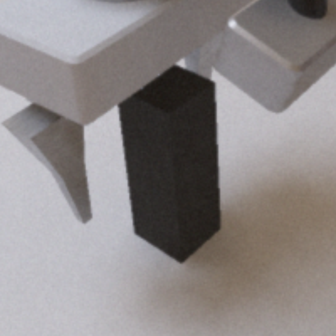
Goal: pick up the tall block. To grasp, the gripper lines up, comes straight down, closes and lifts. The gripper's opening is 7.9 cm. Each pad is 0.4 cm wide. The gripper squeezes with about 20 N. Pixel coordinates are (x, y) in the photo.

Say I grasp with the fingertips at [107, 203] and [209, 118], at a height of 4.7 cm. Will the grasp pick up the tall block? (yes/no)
yes
